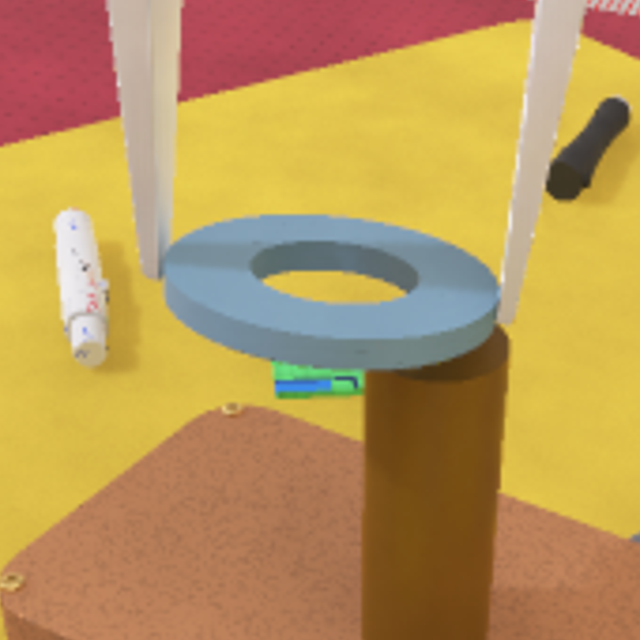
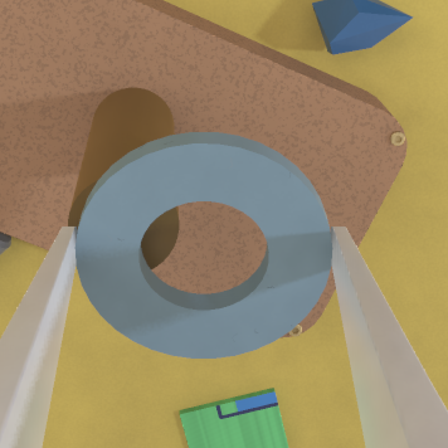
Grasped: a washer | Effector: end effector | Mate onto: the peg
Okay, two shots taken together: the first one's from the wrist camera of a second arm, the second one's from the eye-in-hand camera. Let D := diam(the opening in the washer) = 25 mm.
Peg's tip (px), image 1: (437, 342)
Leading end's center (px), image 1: (333, 301)
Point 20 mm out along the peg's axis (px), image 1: (442, 223)
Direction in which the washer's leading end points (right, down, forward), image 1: [-0.15, 0.87, 0.47]
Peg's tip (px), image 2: (123, 226)
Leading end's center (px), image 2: (203, 242)
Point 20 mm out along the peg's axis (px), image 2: (118, 277)
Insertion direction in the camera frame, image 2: [-0.05, -0.22, 0.97]
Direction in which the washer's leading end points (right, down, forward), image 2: [0.00, -0.36, 0.93]
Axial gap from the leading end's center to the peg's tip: 5 mm
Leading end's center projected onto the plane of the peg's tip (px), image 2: (202, 230)
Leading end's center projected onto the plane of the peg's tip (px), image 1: (333, 329)

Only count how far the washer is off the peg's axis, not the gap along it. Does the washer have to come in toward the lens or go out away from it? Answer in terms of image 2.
in

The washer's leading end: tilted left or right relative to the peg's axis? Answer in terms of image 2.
Right

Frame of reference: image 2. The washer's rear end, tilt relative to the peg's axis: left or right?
Left

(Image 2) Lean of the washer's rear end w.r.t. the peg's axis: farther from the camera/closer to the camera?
Farther

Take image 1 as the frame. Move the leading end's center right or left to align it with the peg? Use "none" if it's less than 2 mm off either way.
Right

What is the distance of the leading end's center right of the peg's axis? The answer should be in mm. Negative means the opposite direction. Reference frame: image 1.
-16
